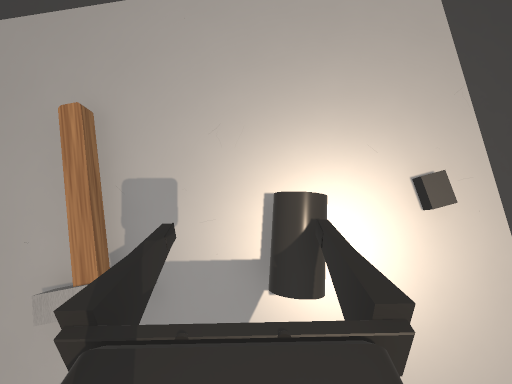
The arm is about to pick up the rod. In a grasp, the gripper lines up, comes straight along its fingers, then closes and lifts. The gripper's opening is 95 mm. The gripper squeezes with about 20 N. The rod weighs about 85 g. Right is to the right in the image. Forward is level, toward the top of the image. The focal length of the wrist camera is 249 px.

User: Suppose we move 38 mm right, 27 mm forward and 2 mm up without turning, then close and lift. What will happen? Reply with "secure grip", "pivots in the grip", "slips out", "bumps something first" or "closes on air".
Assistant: closes on air

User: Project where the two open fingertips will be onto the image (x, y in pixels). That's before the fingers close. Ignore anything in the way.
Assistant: [230, 189] and [371, 186]
